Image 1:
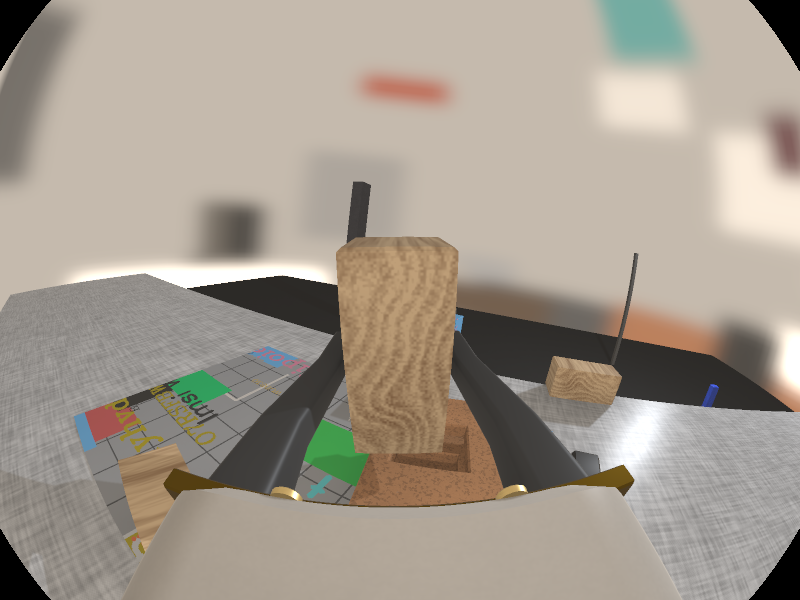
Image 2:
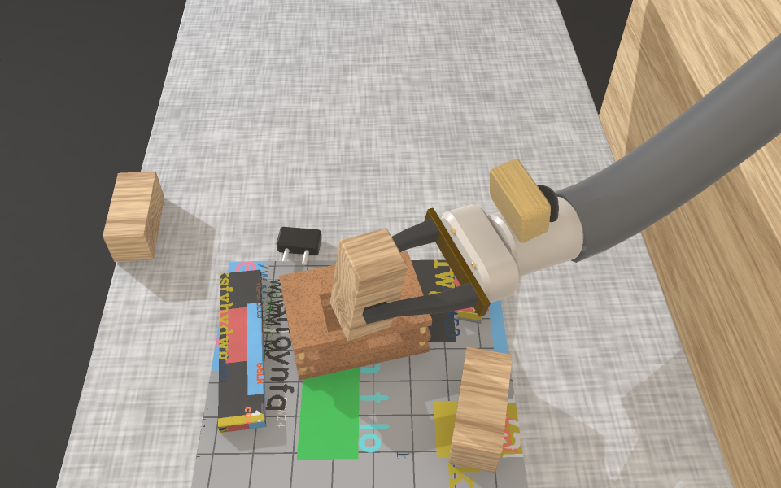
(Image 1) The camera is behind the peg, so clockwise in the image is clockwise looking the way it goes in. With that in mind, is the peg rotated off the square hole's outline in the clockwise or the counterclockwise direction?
It's rotated off in the counterclockwise direction.
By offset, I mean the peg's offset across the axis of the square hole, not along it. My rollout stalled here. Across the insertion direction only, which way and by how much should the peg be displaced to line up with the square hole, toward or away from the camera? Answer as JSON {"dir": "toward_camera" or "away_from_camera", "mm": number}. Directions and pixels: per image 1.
{"dir": "away_from_camera", "mm": 7.0}
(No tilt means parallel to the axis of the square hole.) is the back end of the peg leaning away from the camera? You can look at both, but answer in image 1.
no
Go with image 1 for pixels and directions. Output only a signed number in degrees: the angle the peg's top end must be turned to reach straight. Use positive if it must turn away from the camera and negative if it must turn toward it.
6.9
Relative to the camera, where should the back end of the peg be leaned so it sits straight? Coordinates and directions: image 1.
Away from the camera
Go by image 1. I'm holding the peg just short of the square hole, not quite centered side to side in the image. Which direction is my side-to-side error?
Leftward.
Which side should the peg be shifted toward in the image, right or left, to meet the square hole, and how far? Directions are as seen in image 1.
Right, 17.7 mm
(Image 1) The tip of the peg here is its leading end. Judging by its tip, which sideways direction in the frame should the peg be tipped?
Left
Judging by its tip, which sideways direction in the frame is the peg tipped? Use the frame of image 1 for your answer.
Right
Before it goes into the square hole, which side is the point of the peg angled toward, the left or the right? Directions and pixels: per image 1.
It's angled toward the right.
